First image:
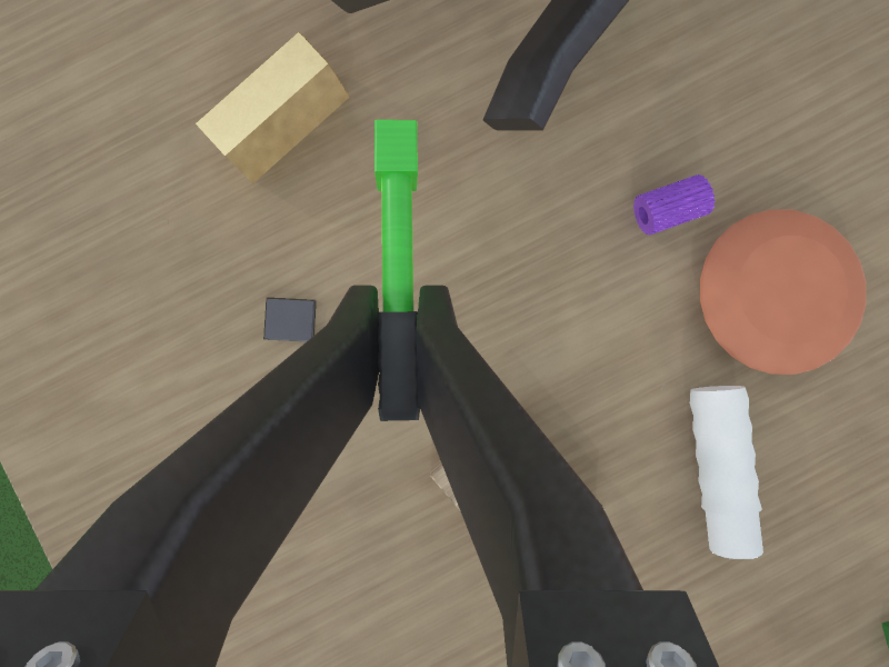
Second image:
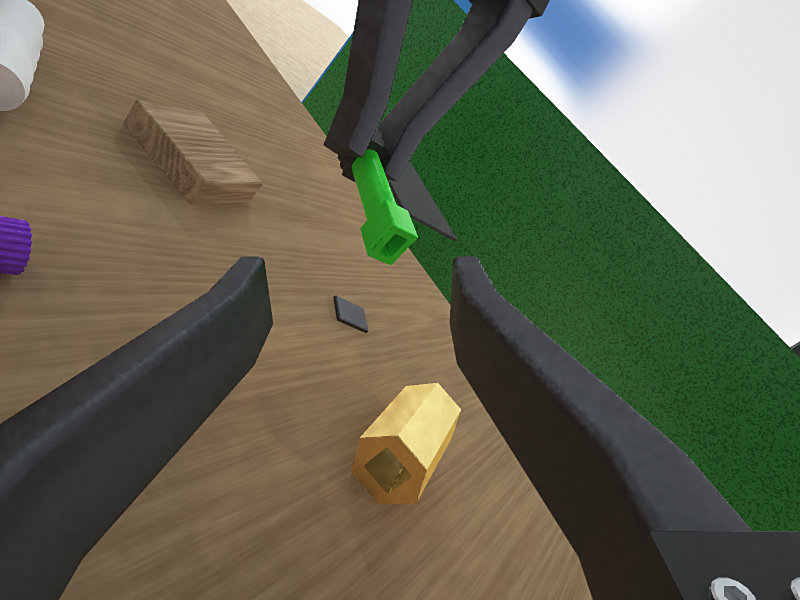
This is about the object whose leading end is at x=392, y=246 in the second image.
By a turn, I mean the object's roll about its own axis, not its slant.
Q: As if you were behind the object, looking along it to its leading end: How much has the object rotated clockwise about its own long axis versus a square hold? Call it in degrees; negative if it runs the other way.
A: 4
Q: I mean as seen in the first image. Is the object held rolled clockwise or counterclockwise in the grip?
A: clockwise
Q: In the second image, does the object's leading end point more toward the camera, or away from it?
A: toward
